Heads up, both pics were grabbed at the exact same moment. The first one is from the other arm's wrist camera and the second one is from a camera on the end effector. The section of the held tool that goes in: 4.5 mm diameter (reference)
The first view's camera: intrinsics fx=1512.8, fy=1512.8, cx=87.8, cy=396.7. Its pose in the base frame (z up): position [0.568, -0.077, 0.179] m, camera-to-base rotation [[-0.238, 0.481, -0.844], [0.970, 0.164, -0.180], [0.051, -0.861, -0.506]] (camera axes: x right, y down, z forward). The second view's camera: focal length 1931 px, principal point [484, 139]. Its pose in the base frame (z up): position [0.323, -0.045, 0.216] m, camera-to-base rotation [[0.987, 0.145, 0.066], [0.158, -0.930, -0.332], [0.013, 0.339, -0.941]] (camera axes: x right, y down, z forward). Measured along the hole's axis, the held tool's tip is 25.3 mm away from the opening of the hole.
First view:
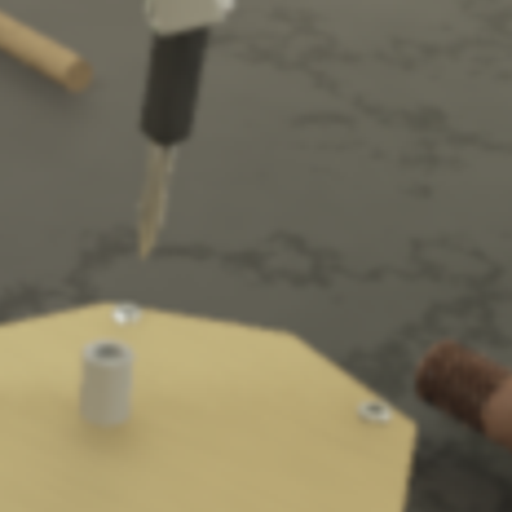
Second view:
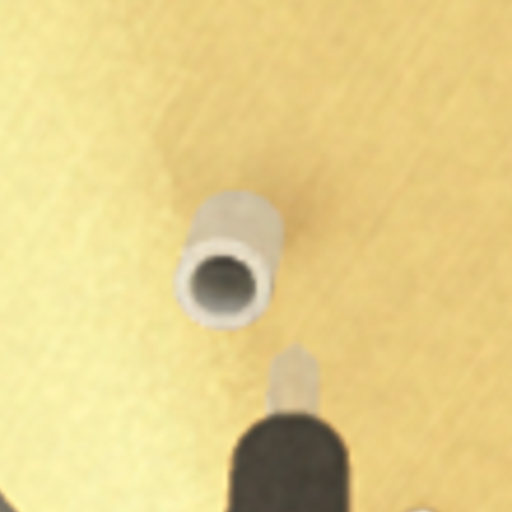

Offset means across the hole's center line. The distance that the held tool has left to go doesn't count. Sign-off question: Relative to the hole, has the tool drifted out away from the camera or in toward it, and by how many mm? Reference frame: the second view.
In toward the camera, 7.8 mm

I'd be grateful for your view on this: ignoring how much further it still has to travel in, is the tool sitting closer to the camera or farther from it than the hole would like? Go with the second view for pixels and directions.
closer

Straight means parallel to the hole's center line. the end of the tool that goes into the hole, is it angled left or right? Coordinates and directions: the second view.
left

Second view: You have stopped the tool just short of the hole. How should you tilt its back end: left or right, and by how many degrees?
Left, 2°

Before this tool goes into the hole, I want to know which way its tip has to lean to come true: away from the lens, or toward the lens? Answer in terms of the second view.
Toward the lens

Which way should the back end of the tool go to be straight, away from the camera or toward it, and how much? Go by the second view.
Away from the camera, 5 degrees.

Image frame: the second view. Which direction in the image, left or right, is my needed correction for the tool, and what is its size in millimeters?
Left, 7.9 mm

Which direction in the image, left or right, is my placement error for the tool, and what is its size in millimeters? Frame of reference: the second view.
Right, 7.9 mm

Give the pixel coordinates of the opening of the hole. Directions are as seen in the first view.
[108, 351]

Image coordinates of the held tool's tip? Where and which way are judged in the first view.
[143, 257]

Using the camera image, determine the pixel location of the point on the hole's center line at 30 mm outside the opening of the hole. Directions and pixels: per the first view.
[117, 210]

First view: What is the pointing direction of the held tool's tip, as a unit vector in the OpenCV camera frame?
[-0.13, 0.82, 0.56]

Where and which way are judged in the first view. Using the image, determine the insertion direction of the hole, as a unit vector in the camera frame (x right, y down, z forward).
[-0.05, 0.86, 0.51]

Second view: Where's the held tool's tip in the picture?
[295, 344]

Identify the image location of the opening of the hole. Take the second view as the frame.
[223, 286]

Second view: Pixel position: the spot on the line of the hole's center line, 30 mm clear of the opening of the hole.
[183, 428]

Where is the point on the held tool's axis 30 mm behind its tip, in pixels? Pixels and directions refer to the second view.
[289, 493]

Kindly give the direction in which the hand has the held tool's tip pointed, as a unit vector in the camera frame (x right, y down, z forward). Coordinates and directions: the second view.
[-0.08, -0.26, 0.96]

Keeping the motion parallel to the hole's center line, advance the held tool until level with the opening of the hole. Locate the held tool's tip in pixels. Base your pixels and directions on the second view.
[315, 234]

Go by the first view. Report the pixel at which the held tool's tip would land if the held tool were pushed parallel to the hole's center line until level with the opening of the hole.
[134, 377]
